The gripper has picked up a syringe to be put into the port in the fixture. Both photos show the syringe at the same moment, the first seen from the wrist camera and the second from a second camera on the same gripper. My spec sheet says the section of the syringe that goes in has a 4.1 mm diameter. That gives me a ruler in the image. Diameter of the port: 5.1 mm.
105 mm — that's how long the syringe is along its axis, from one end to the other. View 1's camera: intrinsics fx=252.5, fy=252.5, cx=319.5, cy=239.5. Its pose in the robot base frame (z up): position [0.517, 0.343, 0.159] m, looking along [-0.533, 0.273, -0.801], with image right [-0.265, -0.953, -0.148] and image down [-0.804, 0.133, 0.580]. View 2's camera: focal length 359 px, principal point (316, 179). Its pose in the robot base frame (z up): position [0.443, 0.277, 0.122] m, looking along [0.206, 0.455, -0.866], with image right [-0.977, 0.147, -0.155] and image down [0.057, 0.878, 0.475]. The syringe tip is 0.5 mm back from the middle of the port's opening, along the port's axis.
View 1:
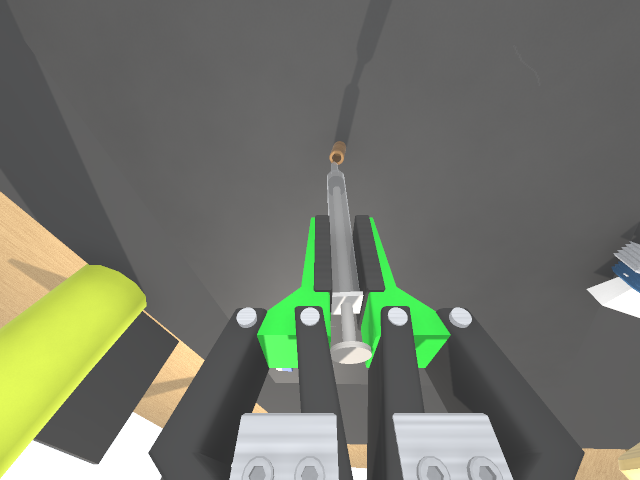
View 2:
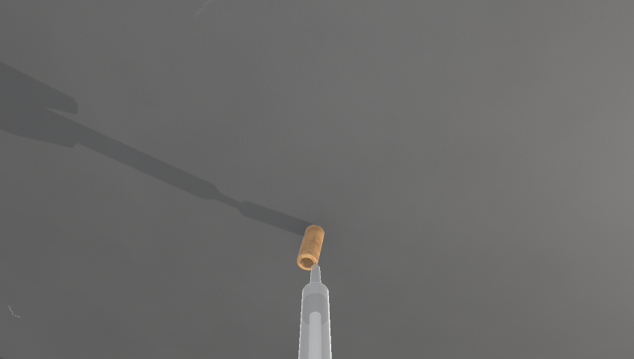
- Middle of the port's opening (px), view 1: (336, 157)
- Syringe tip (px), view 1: (334, 164)
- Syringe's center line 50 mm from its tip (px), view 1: (339, 221)
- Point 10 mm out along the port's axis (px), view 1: (334, 164)
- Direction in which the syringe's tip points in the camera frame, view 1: [0.00, -0.69, 0.72]
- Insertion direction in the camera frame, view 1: [0.15, -0.58, 0.80]
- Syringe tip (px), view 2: (315, 267)
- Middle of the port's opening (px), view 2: (306, 262)
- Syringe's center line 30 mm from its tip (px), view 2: (315, 326)
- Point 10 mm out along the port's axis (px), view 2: (301, 281)
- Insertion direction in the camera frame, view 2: [0.15, -0.48, 0.87]
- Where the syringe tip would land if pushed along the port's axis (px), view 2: (315, 266)
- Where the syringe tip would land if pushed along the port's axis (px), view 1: (334, 164)
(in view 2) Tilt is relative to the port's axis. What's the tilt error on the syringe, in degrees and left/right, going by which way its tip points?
7° left
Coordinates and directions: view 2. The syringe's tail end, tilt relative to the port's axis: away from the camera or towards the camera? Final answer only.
Towards
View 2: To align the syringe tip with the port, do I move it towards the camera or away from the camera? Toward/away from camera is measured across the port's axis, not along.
Towards
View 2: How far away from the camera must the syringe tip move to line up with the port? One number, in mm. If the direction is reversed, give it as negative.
-0.9
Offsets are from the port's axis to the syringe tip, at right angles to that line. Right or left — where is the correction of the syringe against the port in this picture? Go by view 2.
Left
